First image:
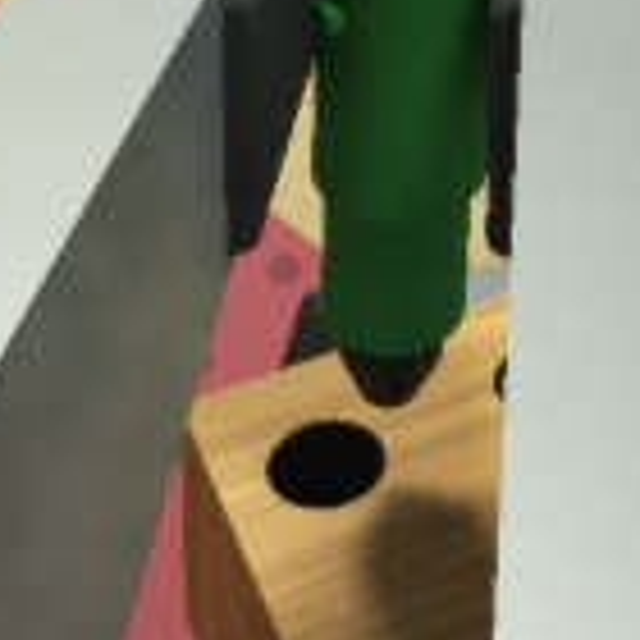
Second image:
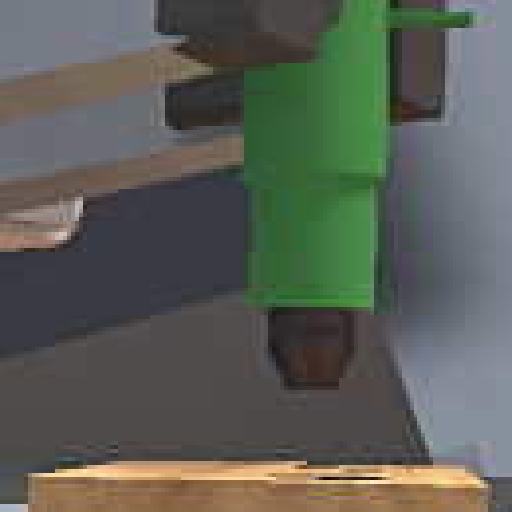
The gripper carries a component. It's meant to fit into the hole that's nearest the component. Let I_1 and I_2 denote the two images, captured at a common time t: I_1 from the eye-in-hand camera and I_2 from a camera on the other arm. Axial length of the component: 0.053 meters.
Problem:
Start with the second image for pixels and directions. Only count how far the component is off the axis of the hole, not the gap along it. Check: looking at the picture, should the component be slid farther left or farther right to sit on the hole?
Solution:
Farther right

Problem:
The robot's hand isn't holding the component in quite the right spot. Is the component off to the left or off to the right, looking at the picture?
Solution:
It's off to the left.
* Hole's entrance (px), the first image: (326, 463)
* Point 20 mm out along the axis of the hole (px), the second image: (345, 272)
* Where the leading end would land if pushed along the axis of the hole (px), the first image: (389, 465)
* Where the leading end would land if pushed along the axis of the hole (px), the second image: (309, 468)
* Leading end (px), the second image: (311, 390)
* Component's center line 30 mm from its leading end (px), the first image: (403, 69)

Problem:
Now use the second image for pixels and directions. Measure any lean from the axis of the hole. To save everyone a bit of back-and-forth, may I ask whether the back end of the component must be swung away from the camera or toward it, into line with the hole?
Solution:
Away
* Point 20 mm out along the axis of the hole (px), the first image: (325, 258)
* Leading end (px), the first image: (389, 388)

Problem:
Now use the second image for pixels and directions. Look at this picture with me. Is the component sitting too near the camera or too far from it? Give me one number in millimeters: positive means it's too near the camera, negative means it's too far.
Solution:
+4.5 mm

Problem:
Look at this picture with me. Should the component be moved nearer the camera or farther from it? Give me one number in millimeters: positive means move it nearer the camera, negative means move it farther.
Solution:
-4.5 mm
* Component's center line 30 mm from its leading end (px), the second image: (315, 90)
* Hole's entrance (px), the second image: (339, 467)

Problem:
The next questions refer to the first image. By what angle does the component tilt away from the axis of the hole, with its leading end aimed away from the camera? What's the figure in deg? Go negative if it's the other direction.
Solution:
0

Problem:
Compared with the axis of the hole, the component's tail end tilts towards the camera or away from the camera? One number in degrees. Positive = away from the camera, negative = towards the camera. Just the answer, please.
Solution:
0
